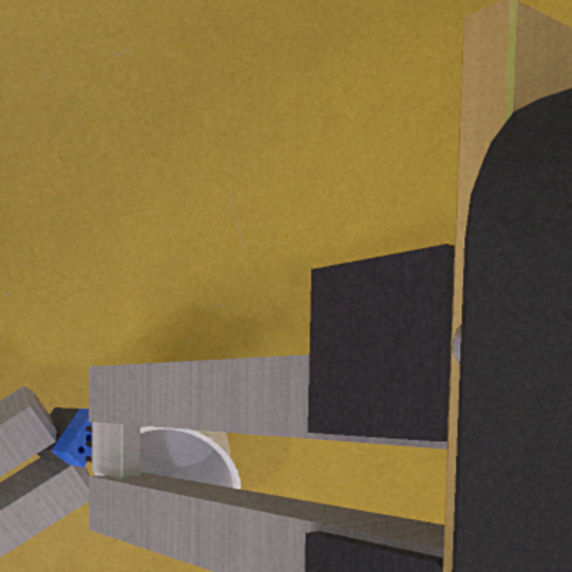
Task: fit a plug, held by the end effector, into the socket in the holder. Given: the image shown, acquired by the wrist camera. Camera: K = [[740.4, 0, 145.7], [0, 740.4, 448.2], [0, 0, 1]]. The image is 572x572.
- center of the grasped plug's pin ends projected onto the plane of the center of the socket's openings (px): (74, 441)
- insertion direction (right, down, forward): [-0.54, -0.07, 0.84]
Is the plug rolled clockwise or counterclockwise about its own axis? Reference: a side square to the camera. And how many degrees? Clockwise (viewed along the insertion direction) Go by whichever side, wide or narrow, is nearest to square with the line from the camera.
9° counterclockwise
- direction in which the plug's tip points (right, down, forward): [-0.51, -0.07, 0.86]
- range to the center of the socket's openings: 18.1 cm
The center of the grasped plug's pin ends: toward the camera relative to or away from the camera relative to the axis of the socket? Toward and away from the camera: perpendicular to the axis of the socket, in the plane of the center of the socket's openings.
toward
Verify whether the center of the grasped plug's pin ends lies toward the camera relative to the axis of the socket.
yes
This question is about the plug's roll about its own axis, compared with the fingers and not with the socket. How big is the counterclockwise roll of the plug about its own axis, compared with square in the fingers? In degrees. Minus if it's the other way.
0
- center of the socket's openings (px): (89, 438)
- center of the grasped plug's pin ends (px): (87, 443)
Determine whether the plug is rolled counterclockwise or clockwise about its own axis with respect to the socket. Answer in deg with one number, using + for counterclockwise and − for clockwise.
37
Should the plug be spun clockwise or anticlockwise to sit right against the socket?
clockwise
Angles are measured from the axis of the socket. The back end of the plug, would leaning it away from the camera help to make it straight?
Yes
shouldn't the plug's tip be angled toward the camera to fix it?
yes
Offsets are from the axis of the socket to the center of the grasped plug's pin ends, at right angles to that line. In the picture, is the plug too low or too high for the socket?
It's too low in the picture.
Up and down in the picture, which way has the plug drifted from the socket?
Down
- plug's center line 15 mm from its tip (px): (118, 448)
